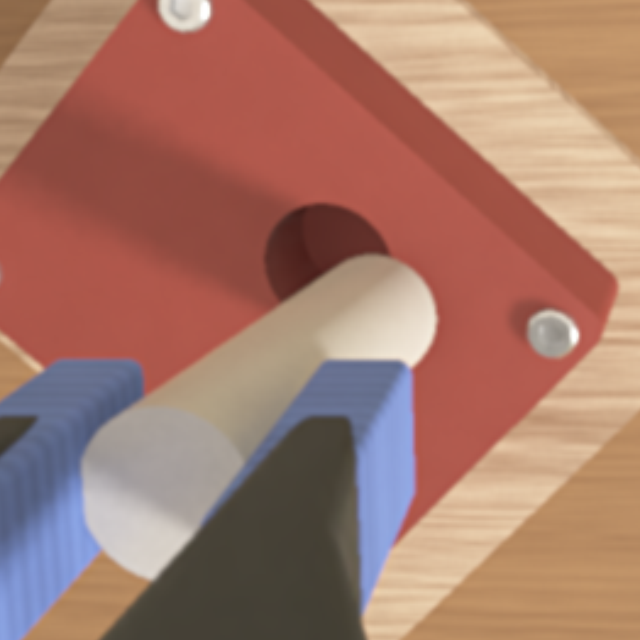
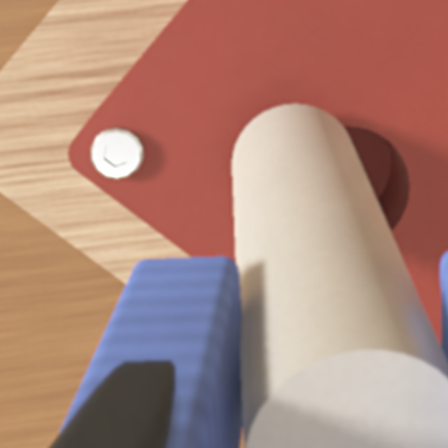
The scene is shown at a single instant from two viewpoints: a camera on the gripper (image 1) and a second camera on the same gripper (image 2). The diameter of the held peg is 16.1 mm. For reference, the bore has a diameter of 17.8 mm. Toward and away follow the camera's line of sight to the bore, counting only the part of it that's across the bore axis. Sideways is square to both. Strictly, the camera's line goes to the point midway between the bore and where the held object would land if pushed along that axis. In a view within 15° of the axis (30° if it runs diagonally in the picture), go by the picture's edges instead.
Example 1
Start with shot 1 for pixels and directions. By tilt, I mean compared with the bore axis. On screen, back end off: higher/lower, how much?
Higher, 6°

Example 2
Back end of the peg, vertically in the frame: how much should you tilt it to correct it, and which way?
6°, down
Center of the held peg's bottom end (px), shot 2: (293, 162)
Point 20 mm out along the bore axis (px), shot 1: (266, 326)
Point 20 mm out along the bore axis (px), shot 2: (371, 239)
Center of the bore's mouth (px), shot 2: (346, 189)
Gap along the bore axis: 3 mm
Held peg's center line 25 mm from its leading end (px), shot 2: (314, 250)
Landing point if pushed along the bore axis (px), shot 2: (291, 156)
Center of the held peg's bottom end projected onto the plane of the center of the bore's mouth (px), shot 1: (383, 305)
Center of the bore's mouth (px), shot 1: (328, 266)
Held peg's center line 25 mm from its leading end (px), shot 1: (301, 379)

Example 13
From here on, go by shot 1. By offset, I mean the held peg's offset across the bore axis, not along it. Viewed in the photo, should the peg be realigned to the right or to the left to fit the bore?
Left
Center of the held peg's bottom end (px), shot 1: (375, 315)

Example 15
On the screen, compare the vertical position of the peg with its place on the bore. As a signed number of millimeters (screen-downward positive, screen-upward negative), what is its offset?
+5 mm

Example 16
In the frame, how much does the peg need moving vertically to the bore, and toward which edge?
5 mm, toward the top edge
